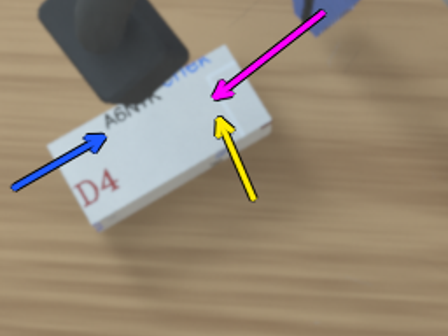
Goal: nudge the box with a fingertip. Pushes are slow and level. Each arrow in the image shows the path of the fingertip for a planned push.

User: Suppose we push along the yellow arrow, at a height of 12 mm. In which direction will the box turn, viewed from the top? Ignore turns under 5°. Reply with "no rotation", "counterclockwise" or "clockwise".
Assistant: counterclockwise
